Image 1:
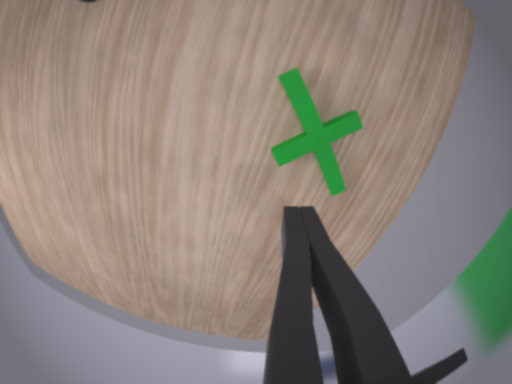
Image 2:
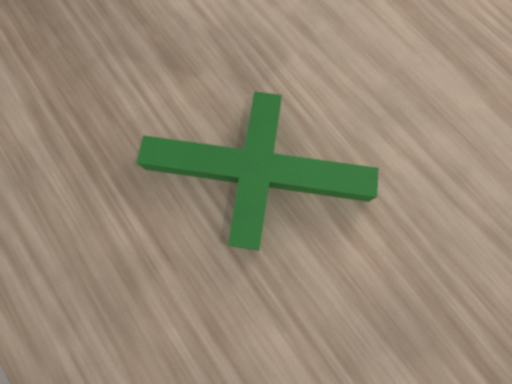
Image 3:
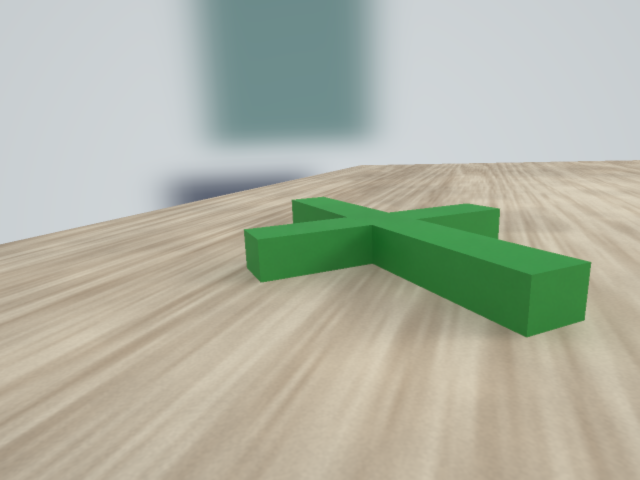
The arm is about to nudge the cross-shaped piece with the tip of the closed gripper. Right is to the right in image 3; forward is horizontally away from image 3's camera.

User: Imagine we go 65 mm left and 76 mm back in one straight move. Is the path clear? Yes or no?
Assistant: Yes
